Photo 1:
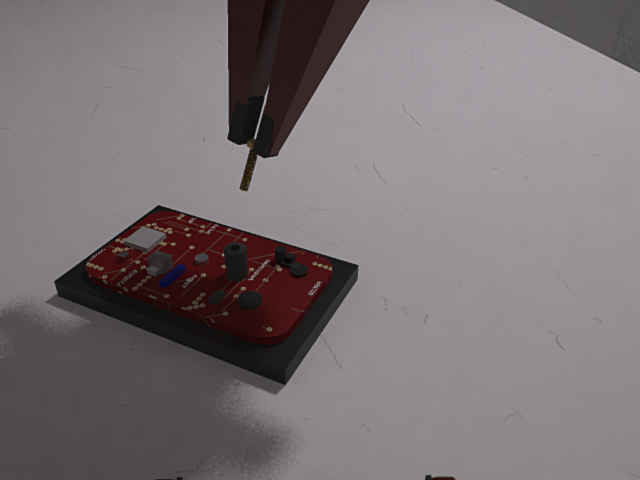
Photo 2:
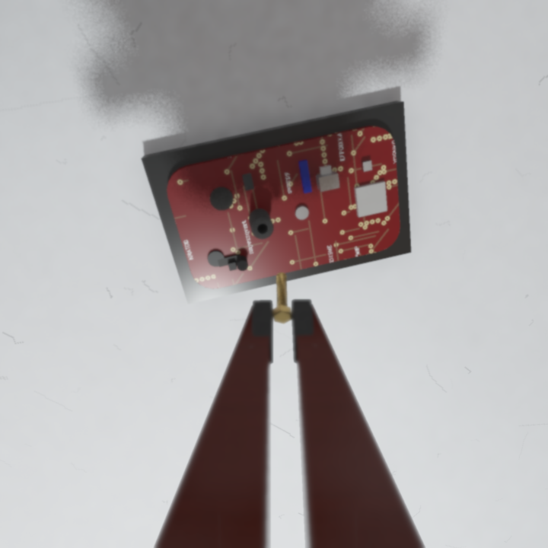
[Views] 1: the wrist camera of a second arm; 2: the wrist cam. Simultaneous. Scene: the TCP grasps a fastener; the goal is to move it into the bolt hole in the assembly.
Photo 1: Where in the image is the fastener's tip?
(243, 189)
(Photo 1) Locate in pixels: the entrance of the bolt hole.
(235, 247)
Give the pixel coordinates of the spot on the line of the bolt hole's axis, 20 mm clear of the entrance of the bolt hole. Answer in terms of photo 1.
(230, 193)
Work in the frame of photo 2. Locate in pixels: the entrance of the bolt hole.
(262, 228)
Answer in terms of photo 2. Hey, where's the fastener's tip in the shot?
(281, 275)
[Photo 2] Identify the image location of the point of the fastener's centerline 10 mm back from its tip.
(282, 300)
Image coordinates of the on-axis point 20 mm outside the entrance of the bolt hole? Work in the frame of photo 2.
(270, 251)
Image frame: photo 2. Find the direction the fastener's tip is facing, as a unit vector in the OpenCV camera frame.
[0.00, -0.67, 0.74]
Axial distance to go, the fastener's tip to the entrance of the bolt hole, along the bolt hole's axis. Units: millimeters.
16 mm
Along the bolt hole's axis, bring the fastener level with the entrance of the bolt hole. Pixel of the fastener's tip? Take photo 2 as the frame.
(274, 255)
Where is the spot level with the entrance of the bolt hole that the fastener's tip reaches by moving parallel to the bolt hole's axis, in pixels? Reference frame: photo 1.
(246, 230)
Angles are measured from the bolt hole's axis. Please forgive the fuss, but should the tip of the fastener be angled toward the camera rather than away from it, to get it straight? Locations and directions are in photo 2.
No
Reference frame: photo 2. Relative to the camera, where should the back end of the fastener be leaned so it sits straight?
Toward the camera
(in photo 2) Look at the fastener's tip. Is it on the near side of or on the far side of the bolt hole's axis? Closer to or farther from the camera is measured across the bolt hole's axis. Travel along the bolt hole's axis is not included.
Far side
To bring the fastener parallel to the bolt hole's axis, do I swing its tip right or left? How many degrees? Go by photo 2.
Left, 12 degrees
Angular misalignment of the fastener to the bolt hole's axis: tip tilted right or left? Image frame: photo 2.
Right
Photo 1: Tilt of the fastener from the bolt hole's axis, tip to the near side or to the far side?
Near side
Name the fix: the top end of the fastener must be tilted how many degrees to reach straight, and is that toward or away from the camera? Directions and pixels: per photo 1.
8 degrees toward the camera
